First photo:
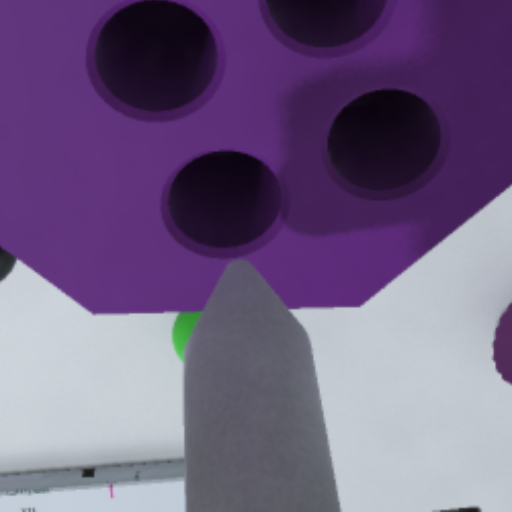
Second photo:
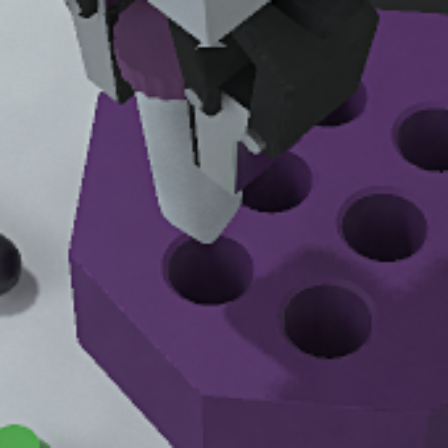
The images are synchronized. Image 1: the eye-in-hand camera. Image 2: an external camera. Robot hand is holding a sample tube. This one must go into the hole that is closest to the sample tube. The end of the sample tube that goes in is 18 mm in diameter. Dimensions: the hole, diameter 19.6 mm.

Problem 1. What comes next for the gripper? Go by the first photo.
Tilt the sample tube's back end 7 degrees closer to the camera, pivoting on its tip. Shift the sample tube 0.0016 m left and 0.0022 m closer to the camera. Then slide it straight in.
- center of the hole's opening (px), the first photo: (225, 204)
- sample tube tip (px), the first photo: (239, 270)
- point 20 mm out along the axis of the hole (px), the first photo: (229, 279)
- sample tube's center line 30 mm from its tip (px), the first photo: (256, 444)
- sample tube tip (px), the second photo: (207, 234)
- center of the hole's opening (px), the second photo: (210, 266)
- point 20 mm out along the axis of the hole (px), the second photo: (209, 212)
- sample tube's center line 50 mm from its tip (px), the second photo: (183, 106)
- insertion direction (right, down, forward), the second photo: [0.04, 0.70, 0.71]
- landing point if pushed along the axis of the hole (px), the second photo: (208, 275)
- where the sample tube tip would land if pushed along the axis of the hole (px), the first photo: (235, 214)

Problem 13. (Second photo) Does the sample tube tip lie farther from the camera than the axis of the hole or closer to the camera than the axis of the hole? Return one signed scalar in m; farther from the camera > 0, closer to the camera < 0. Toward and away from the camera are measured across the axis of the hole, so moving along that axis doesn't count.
-0.0026
